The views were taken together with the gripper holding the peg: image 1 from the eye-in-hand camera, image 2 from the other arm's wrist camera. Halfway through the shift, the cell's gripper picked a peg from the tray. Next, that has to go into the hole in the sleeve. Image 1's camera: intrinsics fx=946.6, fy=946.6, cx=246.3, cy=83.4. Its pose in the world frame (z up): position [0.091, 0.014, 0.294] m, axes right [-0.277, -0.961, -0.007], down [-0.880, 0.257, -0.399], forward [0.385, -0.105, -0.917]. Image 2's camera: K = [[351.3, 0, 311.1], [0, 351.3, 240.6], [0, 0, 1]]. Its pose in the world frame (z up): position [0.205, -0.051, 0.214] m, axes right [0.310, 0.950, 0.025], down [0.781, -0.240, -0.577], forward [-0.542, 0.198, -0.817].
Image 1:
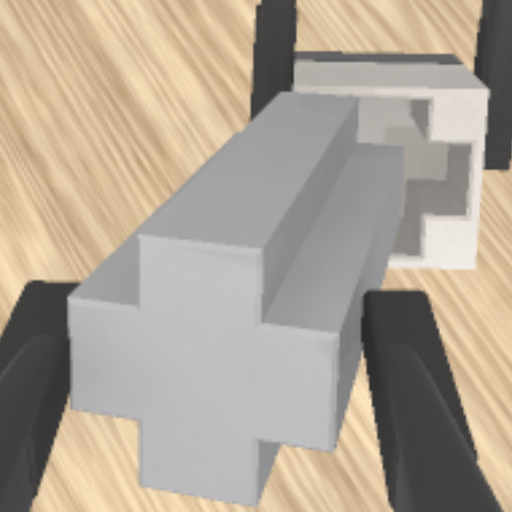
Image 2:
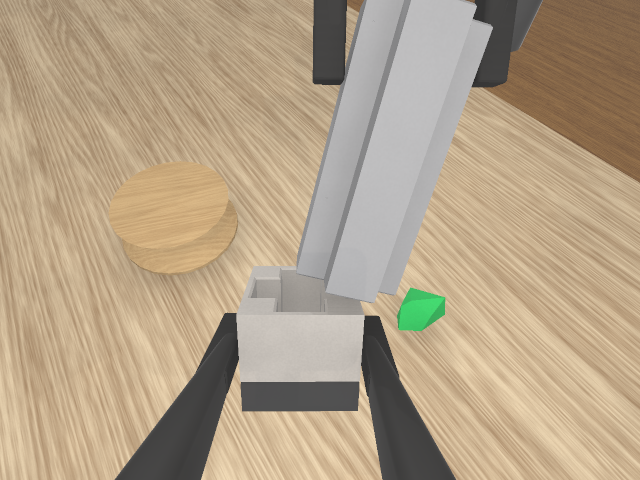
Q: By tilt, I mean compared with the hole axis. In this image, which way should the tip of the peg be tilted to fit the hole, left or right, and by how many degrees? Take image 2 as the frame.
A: Right, 13 degrees
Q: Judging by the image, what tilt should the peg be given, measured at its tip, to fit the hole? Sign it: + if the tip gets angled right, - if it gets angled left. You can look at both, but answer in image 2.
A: 13°
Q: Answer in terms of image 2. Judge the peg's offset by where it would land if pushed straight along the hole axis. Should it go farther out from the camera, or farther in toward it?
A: Farther out from the camera, 2 mm.
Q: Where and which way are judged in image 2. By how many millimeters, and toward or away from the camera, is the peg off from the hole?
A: 2 mm toward the camera.
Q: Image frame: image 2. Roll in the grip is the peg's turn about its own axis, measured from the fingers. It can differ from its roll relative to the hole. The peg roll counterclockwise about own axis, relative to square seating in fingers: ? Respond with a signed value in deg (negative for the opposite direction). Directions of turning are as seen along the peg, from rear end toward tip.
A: 0
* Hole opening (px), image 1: (387, 179)
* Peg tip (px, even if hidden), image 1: (317, 174)
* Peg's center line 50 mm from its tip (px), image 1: (263, 265)
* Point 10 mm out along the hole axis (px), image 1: (393, 194)
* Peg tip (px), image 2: (343, 276)
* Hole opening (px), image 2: (301, 286)
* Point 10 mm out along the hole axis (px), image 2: (301, 262)
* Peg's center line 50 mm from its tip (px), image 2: (385, 140)
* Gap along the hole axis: 6 mm
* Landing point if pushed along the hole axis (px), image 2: (342, 290)
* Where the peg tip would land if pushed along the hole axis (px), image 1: (316, 166)
